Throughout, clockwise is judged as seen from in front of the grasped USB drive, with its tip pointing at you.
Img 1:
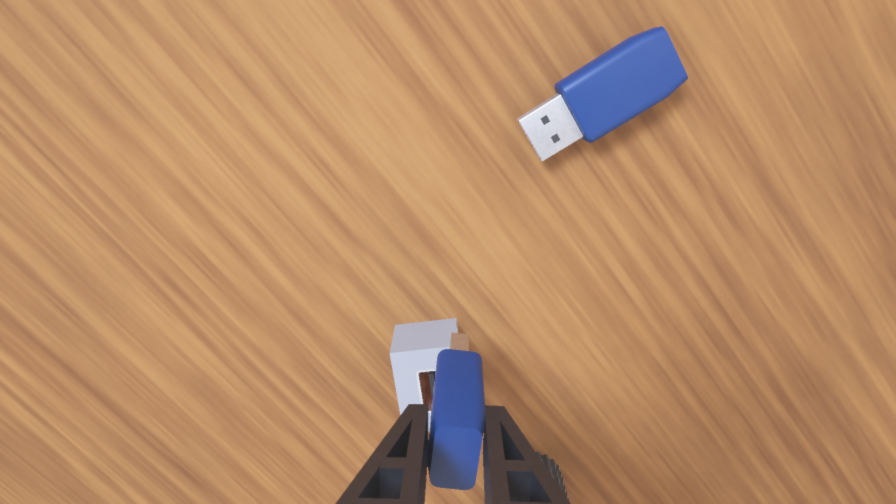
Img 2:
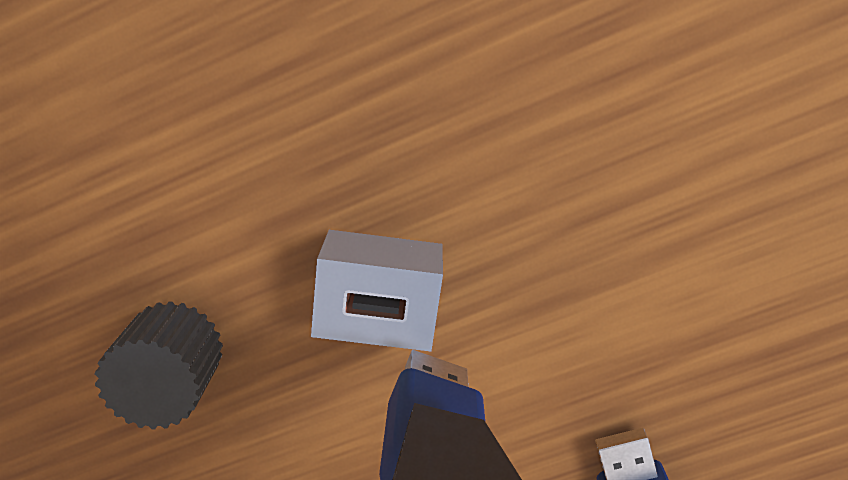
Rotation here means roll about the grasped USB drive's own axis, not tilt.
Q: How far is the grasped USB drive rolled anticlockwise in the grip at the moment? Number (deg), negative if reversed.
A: 6
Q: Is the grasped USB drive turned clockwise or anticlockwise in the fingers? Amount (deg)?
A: Anticlockwise, 6°
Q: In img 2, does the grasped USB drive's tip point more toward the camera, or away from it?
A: Away
